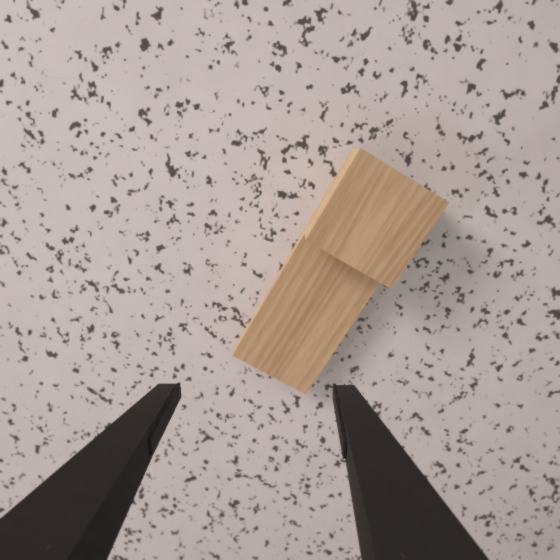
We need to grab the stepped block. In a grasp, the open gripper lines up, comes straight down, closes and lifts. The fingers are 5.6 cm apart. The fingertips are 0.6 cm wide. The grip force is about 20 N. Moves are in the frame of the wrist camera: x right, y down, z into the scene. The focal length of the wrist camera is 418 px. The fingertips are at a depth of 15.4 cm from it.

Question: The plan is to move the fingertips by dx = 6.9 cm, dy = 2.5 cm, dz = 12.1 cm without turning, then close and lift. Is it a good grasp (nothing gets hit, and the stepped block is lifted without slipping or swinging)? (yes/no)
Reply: no
